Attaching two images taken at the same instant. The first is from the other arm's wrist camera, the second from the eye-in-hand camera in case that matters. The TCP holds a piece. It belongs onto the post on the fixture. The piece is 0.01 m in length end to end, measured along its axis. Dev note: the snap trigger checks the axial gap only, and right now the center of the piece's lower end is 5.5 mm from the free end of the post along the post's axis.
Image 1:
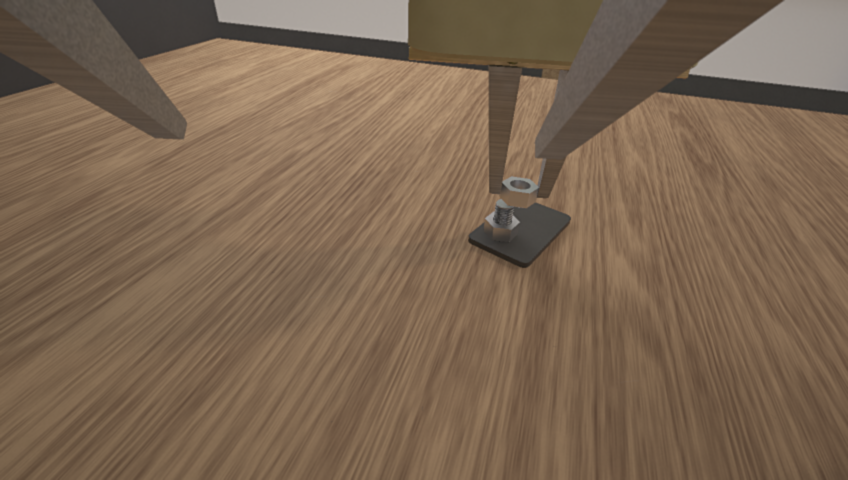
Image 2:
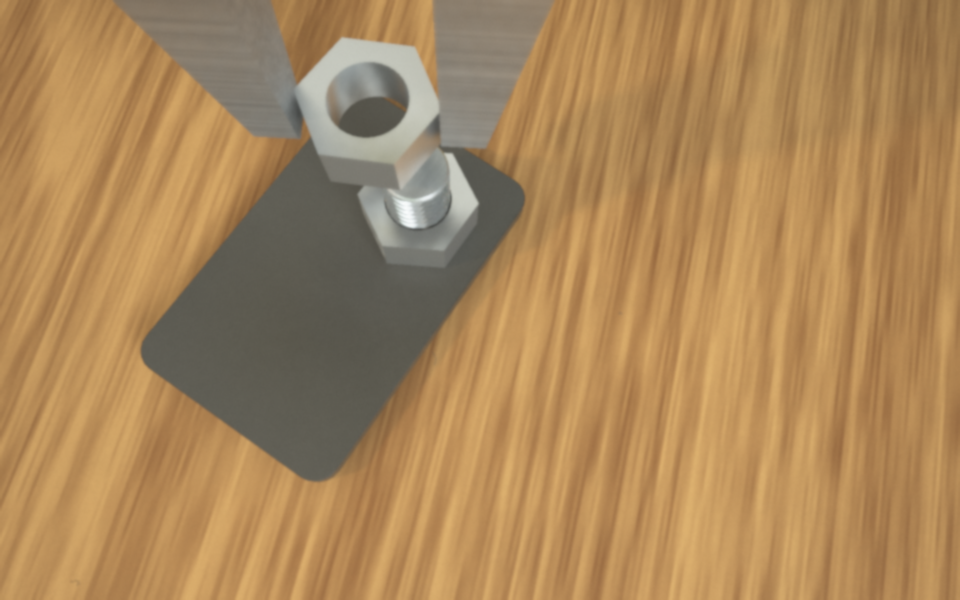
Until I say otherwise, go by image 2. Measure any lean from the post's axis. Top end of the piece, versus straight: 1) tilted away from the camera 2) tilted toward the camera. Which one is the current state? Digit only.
2

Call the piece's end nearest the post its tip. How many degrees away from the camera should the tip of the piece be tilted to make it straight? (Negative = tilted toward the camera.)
-1.6°

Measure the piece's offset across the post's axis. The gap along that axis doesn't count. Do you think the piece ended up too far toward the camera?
No

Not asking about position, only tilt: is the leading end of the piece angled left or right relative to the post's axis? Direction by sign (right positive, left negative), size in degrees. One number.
1.5
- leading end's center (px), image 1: [517, 199]
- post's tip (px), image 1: [505, 203]
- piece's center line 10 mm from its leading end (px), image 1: [520, 184]
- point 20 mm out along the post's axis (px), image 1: [510, 174]
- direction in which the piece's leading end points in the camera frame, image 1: [-0.06, 0.82, 0.57]
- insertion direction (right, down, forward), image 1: [-0.04, 0.81, 0.59]
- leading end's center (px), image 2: [376, 131]
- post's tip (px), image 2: [414, 168]
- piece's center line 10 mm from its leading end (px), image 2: [367, 100]
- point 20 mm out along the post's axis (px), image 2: [407, 106]
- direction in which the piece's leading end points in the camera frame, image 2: [-0.01, 0.24, 0.97]
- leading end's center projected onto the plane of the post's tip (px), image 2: [379, 147]
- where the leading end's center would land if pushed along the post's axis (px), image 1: [515, 207]

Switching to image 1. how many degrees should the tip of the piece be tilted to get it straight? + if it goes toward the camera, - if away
-2.0°

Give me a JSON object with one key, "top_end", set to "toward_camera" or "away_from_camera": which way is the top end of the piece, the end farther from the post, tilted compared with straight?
{"top_end": "away_from_camera"}
